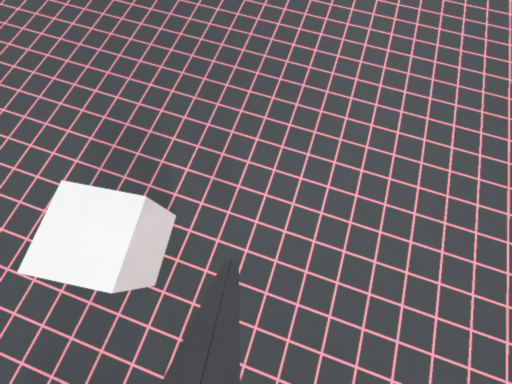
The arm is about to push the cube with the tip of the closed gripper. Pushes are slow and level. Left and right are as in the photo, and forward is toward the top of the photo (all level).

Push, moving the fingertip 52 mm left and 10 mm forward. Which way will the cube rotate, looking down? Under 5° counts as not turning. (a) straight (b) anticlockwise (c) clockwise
a

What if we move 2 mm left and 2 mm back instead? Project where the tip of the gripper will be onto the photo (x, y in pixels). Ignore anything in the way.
[227, 267]

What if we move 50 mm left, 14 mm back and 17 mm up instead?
[99, 298]

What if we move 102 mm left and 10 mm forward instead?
[25, 240]

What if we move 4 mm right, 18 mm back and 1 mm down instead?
[240, 303]

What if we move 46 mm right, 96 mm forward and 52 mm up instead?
[343, 3]
